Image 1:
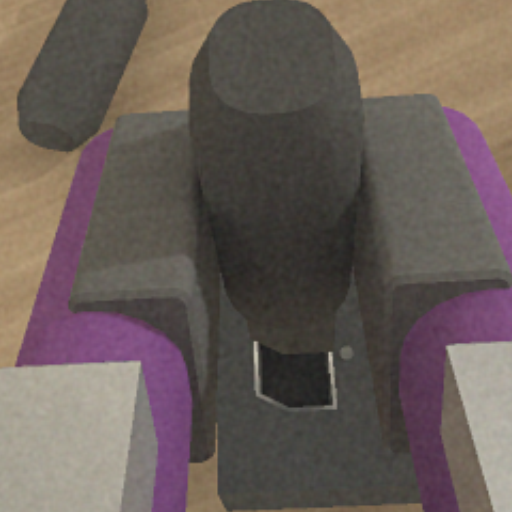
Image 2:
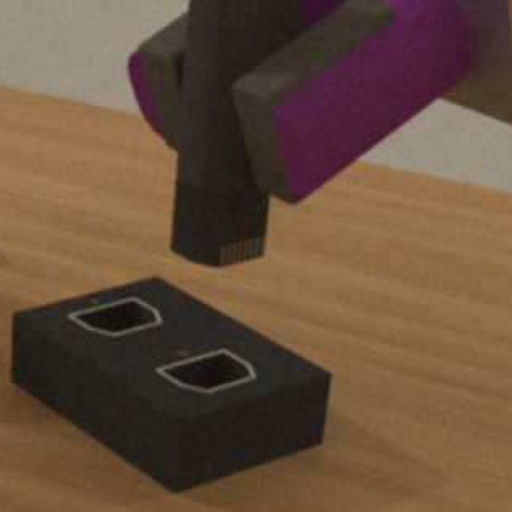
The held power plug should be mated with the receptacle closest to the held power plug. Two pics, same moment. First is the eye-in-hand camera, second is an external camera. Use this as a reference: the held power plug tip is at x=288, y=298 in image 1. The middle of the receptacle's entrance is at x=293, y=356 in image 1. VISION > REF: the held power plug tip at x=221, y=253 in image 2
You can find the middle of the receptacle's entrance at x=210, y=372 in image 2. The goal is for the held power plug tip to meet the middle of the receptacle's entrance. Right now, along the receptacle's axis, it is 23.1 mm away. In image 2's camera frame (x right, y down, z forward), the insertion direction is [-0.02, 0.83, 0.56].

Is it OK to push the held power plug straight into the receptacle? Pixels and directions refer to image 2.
Yes. It's lined up and straight, so guide it straight in.
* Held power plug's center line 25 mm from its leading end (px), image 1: x=282, y=209
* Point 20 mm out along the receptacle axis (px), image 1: x=289, y=308
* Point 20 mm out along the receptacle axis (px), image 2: x=220, y=269
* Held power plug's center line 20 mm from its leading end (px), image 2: x=232, y=140
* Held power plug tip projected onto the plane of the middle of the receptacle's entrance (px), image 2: x=210, y=372
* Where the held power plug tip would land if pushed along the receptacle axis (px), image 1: x=292, y=355
